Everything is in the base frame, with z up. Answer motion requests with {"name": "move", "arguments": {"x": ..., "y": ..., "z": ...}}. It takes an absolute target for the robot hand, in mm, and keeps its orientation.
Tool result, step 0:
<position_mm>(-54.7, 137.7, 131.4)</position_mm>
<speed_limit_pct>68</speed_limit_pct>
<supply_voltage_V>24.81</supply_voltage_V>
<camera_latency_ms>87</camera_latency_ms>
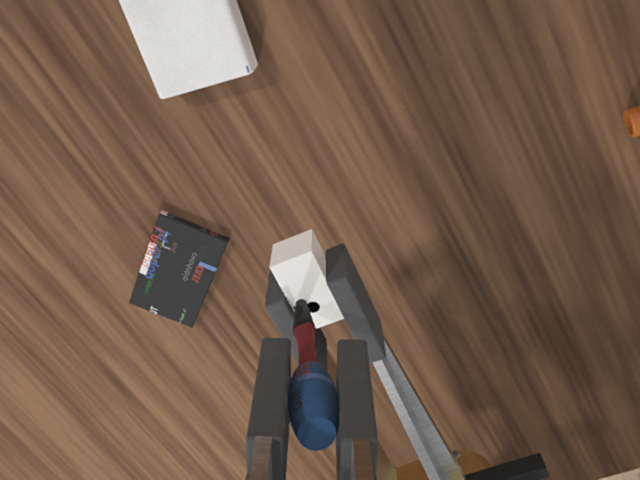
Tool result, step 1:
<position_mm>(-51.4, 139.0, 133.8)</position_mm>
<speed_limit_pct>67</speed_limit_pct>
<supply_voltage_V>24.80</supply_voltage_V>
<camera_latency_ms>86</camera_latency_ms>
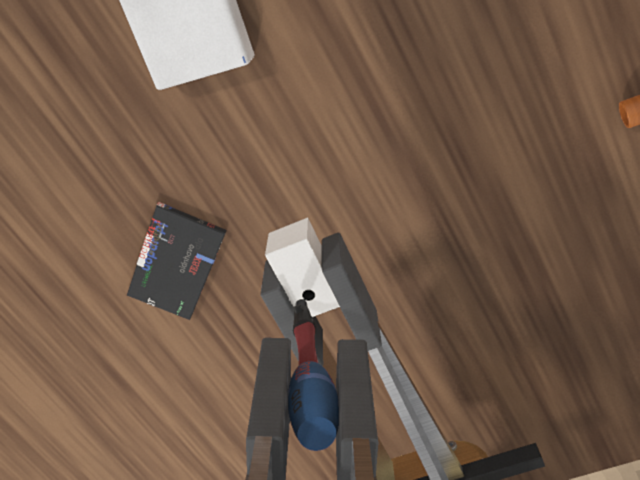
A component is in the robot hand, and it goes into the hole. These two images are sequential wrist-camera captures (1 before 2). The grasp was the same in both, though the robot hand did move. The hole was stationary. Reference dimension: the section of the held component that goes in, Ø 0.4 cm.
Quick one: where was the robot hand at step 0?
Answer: (-54.7, 137.7, 131.4)
